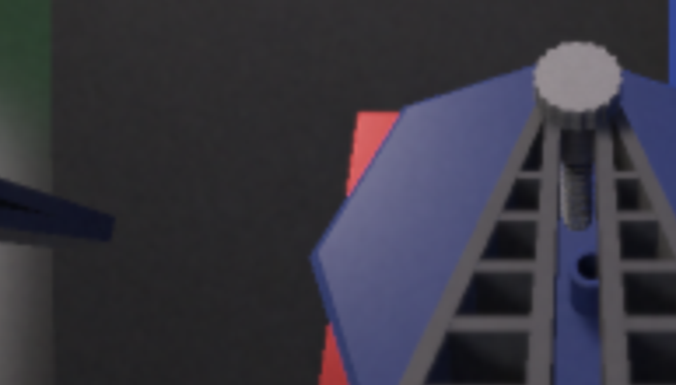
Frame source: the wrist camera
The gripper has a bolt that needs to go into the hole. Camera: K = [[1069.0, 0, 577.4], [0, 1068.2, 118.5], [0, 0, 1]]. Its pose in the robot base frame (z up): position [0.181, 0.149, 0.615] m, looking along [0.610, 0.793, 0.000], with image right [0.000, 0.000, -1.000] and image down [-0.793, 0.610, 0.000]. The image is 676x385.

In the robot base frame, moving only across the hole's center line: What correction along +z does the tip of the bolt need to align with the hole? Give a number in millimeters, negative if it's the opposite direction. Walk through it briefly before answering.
Move right ≈ 2.5 mm, along [-0.01, 0.00, -1.00]
Move to the far side ≈ 4.1 mm, along [1.00, -0.04, -0.01]
z: 2.5 × -1.0 + 4.1 × -0.01 = -2.5 mm
Final answer: -2.5

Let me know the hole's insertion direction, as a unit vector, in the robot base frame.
[0.04, 1.00, 0.00]

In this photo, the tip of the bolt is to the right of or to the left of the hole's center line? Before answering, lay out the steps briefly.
Leading end at (577, 219), hole at (591, 266)
Gap along the axis ≈ 24.7 mm
Pushed straight in, it lands at (577, 286)
Its miss has a component of 13.8 px left
Scale that way ≈ 5.41 px/mm
Offset = 13.8 / 5.41 = 2.6 mm
Final answer: left

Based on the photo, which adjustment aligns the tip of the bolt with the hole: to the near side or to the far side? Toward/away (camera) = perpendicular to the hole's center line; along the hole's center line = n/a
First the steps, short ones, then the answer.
Leading end at (577, 219), hole at (591, 266)
Gap along the axis ≈ 24.7 mm
Pushed straight in, it lands at (577, 286)
Its miss has a component of 19.8 px to the near side
Scale that way ≈ 4.88 px/mm
Offset = 19.8 / 4.88 = 4.1 mm
Final answer: far side

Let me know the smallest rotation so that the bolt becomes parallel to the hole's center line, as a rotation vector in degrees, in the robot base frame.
[0, 0, 0]

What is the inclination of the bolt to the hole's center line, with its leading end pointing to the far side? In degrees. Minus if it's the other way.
0

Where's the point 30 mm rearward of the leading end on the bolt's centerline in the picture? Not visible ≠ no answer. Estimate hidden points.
(577, 114)

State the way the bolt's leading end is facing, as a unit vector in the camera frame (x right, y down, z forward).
[0.00, 0.57, 0.82]

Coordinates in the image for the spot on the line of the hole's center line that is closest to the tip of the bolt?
(593, 198)

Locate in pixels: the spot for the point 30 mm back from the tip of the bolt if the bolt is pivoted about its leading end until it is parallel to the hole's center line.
(577, 114)
